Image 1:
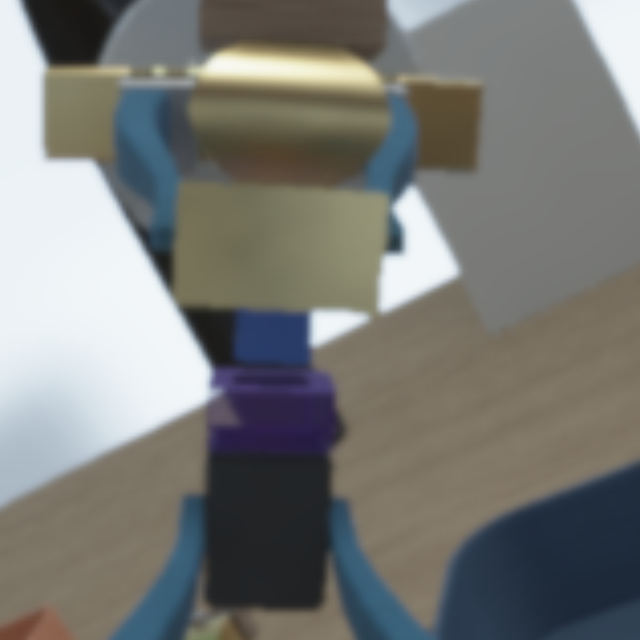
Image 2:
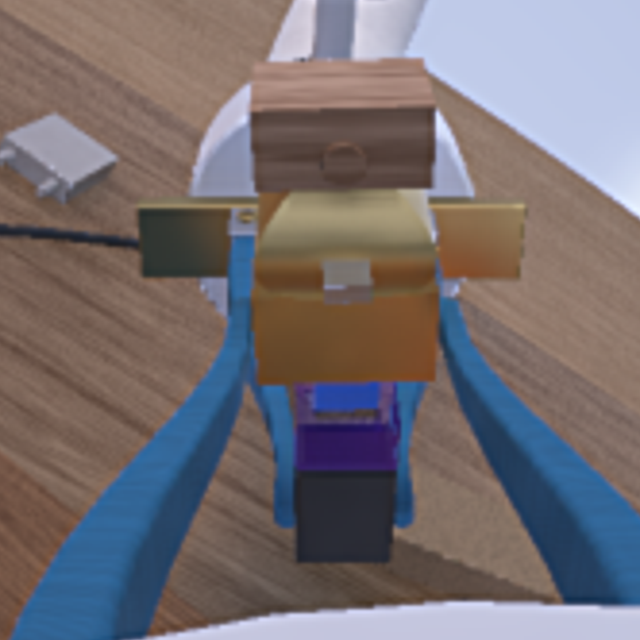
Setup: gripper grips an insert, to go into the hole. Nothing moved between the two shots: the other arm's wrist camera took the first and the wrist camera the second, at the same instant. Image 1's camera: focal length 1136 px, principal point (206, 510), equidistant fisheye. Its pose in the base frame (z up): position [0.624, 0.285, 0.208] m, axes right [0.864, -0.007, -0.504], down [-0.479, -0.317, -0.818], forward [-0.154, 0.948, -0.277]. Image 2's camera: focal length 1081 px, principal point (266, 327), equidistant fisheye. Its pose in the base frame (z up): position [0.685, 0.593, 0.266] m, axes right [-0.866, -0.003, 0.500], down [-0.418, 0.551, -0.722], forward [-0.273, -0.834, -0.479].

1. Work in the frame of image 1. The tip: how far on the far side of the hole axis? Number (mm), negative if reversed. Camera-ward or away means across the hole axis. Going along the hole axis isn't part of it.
1.3

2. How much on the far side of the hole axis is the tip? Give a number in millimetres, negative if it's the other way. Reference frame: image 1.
1.3

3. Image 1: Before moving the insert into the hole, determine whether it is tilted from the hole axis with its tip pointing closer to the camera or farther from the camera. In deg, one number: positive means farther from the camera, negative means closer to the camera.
-2.8

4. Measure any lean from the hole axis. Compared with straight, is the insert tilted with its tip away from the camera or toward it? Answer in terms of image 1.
It's tilted with its tip toward the camera.

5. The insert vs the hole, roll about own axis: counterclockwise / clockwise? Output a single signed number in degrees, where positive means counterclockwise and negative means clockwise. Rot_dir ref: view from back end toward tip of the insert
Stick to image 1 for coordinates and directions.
0.0

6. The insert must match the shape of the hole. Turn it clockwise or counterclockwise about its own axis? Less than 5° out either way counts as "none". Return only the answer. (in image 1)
none
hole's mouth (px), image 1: (270, 380)
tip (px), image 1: (272, 359)
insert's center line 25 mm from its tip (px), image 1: (282, 186)
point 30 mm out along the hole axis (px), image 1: (276, 170)
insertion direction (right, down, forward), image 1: [-0.02, 0.95, 0.32]
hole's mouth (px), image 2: (346, 404)
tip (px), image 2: (346, 396)
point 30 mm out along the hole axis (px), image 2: (350, 253)
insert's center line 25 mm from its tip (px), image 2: (344, 273)
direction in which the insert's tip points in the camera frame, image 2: [0.05, 0.81, 0.59]
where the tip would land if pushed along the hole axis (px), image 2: (345, 409)
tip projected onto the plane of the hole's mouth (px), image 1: (271, 378)
